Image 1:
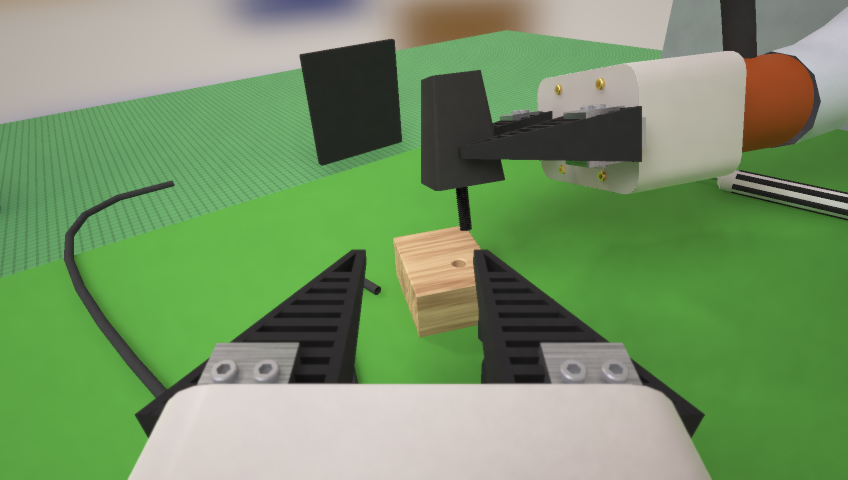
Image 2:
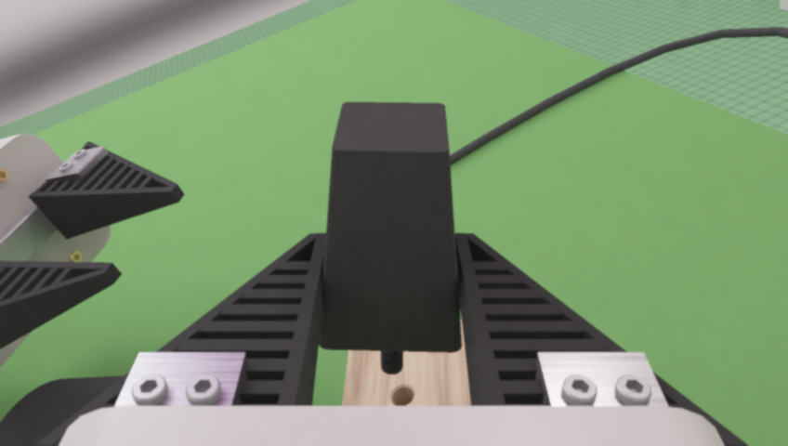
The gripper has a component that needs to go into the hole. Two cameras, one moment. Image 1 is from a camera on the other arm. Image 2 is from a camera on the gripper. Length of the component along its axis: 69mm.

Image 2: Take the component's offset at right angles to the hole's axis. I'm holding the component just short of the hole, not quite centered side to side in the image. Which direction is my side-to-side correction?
Leftward.

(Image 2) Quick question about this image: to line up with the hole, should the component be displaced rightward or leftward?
It should be displaced leftward.

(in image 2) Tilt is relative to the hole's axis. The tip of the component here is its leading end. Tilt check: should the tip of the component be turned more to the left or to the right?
right

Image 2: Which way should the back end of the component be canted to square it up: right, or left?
It should be canted left.

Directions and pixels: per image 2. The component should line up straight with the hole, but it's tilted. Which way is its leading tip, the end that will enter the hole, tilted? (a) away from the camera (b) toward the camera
a

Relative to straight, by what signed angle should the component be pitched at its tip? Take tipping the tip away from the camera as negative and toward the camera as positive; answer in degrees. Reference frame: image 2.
+6°

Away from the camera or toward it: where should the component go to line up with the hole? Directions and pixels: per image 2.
Away from it

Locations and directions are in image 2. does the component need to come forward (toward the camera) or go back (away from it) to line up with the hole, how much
back, 5 mm
